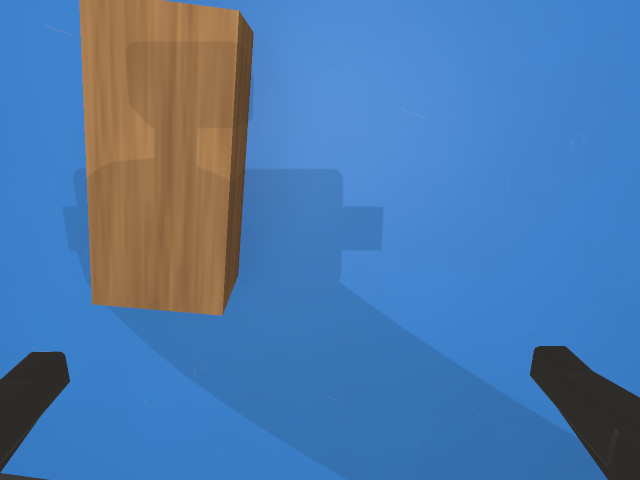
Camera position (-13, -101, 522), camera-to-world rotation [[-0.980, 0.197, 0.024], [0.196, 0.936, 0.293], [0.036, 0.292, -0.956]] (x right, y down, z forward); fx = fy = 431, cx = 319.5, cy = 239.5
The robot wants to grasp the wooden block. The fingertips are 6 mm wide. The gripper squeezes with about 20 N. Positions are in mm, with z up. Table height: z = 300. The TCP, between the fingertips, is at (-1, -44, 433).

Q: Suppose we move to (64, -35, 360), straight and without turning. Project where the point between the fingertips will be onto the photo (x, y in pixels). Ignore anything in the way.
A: (152, 311)

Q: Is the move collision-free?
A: Yes

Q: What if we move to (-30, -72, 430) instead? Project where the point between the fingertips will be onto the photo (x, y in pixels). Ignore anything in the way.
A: (405, 224)

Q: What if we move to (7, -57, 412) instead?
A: (267, 285)
